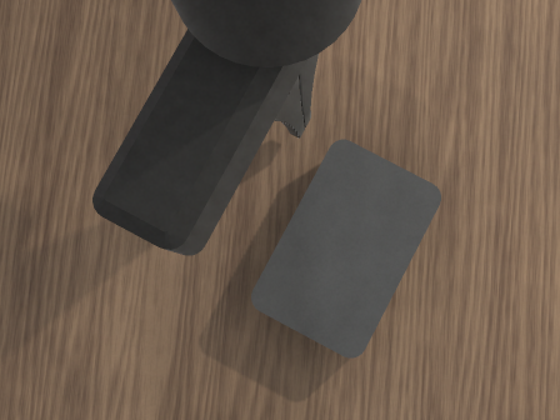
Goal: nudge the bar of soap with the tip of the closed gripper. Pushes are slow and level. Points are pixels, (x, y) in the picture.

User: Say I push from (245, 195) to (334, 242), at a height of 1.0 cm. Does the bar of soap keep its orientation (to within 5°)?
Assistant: Yes.
